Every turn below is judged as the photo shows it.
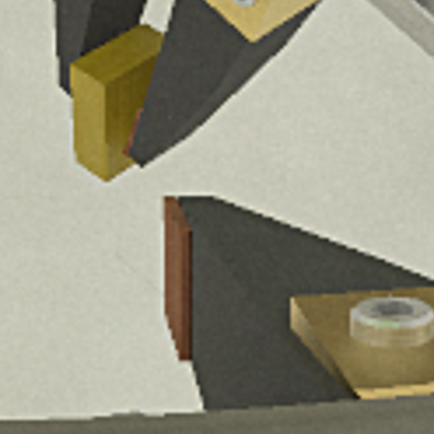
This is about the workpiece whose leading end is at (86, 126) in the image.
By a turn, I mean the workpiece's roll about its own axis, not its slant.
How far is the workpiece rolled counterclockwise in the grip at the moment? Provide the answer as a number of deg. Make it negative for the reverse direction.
19
